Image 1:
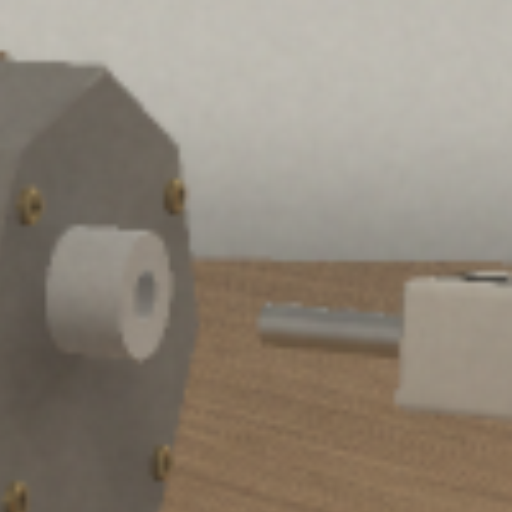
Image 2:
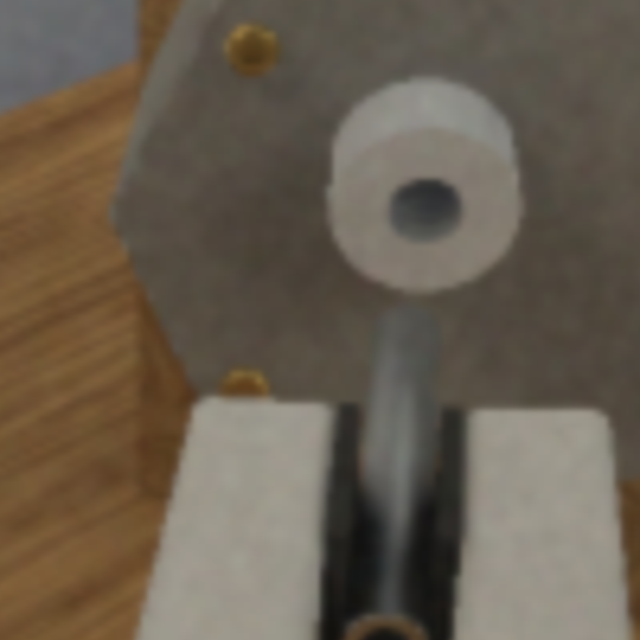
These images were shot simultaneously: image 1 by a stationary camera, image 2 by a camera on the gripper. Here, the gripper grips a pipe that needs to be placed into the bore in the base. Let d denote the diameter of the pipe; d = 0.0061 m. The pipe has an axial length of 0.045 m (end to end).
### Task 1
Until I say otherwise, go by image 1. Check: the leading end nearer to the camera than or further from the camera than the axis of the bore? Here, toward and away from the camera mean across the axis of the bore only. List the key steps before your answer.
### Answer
Image 1: leading end at x=266, y=324, bore at x=145, y=295
Image 2: leading end at x=406, y=332, bore at x=425, y=211
Let g be the gap along the axis, d the offset away from image 1's camera, and s the offset downward in image 1
s ≈ 2.6 mm
In image 1 it looks 17.4 mm out along the axis: 0.92 g + 0.39 d = 17.4
In image 2 it looks -2.1 mm across the axis (right is positive): 0.98 d - 0.17 s = -2.1
Solving: g = 19.6 mm, d = -1.7 mm
So: Nearer
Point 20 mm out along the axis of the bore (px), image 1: x=274, y=307
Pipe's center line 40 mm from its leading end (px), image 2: x=388, y=602
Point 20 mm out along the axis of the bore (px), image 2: x=429, y=312
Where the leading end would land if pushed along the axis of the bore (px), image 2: x=405, y=231
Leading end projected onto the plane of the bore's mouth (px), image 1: x=139, y=312
